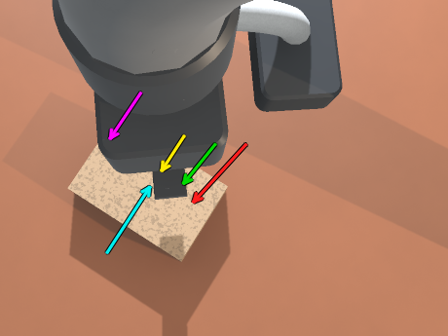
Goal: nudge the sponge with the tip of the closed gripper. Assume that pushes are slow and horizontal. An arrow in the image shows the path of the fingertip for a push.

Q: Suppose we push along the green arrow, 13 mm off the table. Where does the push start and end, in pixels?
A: From [215, 144] to [183, 183]

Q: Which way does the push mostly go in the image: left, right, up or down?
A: down

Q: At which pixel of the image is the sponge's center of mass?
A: [148, 189]

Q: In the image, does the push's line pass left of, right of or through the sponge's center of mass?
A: Right of it

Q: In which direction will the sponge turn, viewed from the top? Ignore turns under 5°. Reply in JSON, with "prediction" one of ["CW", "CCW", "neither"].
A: {"prediction": "CW"}
